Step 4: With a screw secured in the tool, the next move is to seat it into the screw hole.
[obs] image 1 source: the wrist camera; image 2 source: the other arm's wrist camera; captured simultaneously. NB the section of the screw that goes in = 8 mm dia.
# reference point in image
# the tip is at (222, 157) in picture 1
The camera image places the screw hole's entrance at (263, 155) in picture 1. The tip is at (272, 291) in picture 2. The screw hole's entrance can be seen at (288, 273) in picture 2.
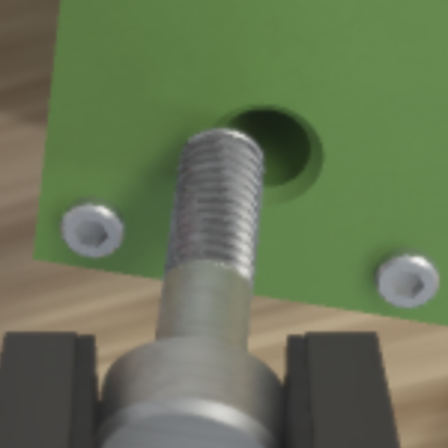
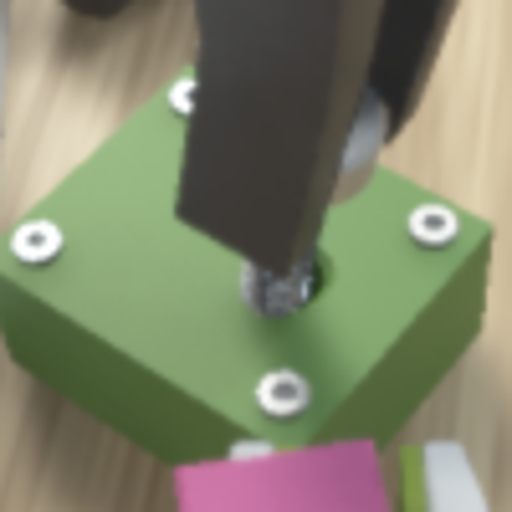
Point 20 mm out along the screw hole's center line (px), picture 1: (250, 284)
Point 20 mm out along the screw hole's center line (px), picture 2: (282, 162)
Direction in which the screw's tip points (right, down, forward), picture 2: [-0.16, 0.49, 0.86]
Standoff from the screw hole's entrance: 0.8 mm
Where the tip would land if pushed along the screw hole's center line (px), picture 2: (272, 295)
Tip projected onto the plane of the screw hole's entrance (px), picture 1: (223, 152)
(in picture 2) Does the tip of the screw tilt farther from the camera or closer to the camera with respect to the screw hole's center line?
Farther
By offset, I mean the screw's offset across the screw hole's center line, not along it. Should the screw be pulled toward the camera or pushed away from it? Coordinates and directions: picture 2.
pushed
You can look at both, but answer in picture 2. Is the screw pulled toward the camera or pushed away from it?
pulled
